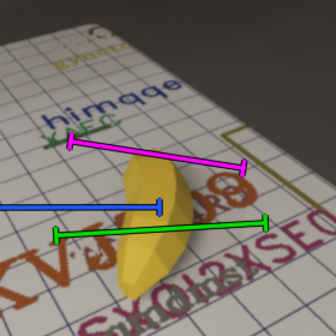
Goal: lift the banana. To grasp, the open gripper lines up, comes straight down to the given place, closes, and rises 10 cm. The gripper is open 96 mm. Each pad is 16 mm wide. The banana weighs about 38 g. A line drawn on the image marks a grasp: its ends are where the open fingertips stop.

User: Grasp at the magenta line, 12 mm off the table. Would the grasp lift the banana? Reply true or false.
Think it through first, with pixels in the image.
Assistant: Open fingertips: [70, 141] and [243, 168]
Way in: clear.
The fingers overlap it by 8 mm from their tips.
They meet a corner or a slope.
That's too steep for friction to hold.
Answer: false
